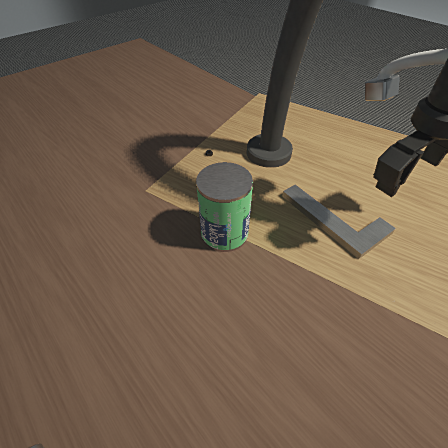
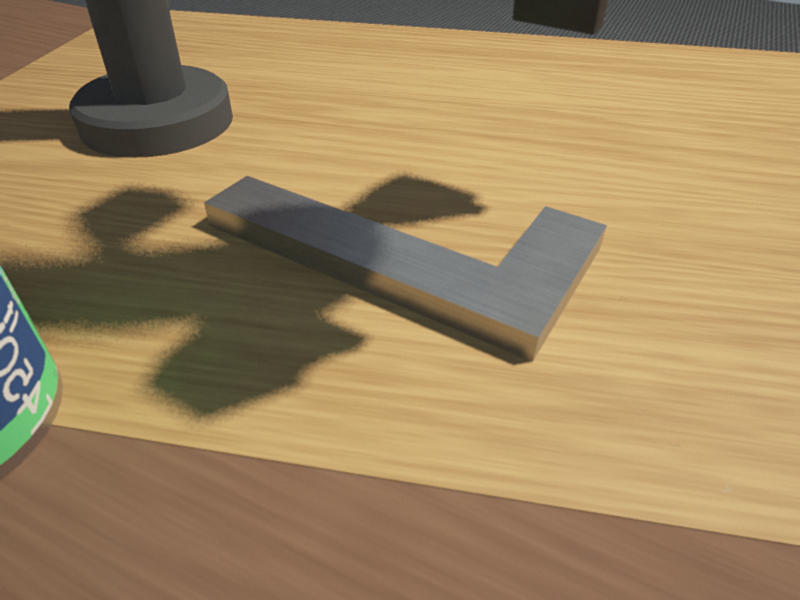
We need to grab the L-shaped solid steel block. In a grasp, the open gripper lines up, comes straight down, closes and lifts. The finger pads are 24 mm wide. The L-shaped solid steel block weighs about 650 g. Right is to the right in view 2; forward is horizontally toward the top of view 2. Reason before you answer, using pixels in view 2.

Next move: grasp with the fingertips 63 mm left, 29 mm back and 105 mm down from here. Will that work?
Open fingertips: (351, 344) and (463, 224)
Their height above the table: 4 mm
Way in: clear.
The fingers overlap it by 9 mm from their tips.
Width at the pads: 28 mm
Once gripped, the pads press on it head-on.
Weight: about 650 g
Center of mass: (414, 255), 11 mm horizontally from the middle of where it's gripped
The pads can hold that.
Answer: Yes
